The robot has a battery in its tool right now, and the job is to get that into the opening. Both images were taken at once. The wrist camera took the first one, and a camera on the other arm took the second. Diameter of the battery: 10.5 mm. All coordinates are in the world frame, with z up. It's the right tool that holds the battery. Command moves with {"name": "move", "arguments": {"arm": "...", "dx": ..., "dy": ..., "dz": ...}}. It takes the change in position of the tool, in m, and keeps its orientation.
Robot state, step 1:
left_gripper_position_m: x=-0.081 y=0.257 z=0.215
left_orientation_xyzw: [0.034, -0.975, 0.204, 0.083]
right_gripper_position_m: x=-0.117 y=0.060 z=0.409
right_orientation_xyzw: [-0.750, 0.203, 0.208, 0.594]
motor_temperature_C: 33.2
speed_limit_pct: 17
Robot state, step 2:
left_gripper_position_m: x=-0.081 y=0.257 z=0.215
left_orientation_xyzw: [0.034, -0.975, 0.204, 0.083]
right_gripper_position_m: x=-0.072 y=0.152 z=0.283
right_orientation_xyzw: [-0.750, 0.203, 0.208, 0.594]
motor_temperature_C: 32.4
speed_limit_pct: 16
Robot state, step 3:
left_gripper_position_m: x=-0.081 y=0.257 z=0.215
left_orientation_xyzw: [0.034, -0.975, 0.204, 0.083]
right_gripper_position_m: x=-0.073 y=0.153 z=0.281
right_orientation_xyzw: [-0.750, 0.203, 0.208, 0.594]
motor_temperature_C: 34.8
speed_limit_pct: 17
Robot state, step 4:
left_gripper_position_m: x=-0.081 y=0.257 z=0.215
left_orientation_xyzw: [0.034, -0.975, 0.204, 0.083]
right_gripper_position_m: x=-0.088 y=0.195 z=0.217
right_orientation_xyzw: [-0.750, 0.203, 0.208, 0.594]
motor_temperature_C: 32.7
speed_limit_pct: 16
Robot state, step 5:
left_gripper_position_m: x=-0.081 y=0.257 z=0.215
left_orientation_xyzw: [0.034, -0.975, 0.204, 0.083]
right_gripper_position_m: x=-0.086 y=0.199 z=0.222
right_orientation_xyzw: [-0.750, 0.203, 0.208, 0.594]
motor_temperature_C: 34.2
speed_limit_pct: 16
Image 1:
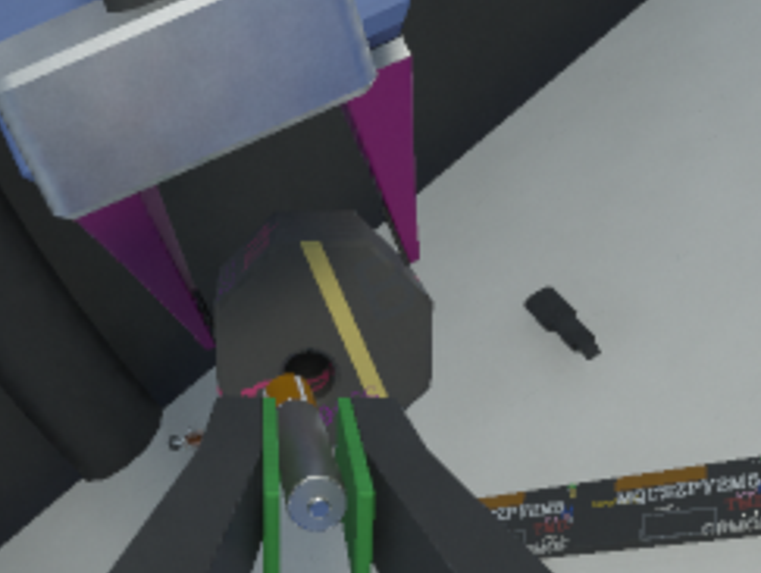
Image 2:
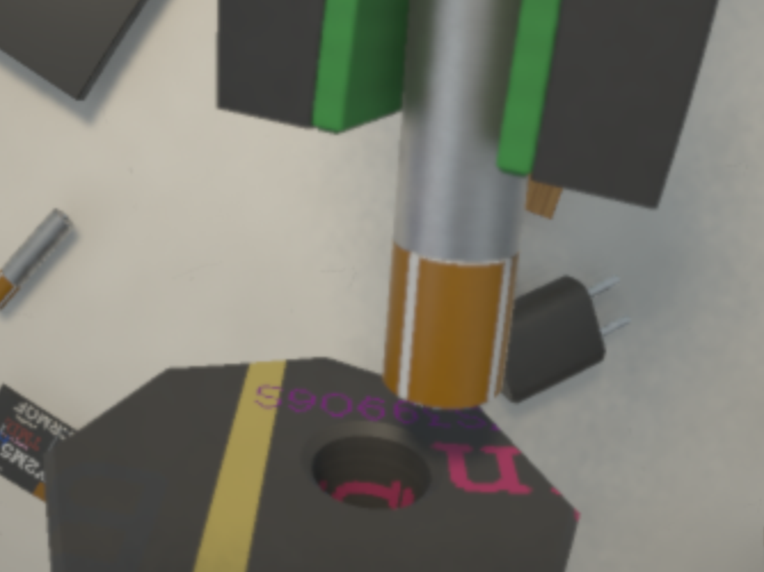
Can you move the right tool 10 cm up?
{"name": "move", "arguments": {"arm": "right", "dx": 0.000, "dy": 0.000, "dz": 0.100}}

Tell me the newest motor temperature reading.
34.2 C
